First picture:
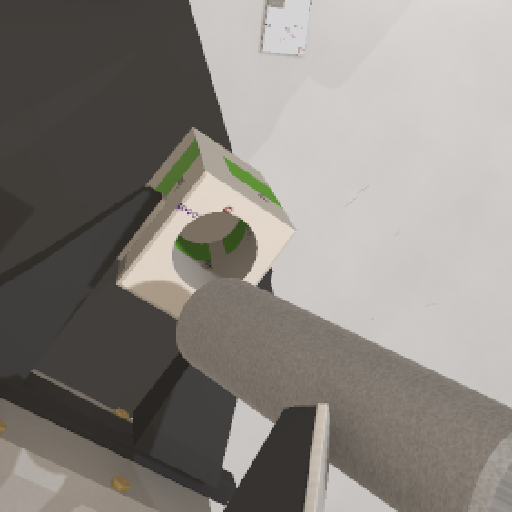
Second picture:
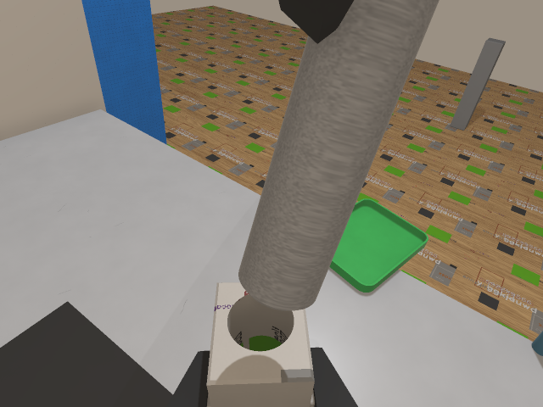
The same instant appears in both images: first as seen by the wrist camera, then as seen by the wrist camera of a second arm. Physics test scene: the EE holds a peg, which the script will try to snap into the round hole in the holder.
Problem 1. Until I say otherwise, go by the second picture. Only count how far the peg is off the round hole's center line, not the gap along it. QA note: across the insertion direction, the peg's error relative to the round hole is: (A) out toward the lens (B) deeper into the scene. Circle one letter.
A
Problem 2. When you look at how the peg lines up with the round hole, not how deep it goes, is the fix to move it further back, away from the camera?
Yes
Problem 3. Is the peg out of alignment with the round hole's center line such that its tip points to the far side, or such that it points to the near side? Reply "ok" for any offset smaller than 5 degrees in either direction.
Near side
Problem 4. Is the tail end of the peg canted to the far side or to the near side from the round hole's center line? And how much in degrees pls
Far side, 16 degrees
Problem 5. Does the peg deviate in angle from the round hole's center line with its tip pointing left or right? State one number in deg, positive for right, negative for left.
-15
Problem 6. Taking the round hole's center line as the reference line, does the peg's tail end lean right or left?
Right
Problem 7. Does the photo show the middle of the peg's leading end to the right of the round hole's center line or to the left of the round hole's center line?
Right
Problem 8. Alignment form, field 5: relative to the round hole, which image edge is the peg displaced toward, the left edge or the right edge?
Right edge
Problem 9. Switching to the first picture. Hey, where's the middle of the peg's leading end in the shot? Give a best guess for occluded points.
[216, 320]
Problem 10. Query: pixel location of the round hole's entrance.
[215, 252]
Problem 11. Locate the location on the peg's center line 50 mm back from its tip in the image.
[337, 390]
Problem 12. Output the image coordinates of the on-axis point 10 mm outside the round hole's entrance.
[218, 263]
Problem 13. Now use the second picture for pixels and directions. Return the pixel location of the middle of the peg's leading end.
[276, 287]
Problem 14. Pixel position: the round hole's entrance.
[260, 319]
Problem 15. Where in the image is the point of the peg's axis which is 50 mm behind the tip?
[344, 94]
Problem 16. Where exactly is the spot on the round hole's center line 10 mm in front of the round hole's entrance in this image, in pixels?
[260, 300]
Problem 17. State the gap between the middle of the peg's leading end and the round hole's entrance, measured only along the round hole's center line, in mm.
26.1 mm
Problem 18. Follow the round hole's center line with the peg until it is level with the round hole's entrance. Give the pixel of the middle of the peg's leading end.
[274, 341]
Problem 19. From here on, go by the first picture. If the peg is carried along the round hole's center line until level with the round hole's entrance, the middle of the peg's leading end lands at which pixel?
[210, 284]
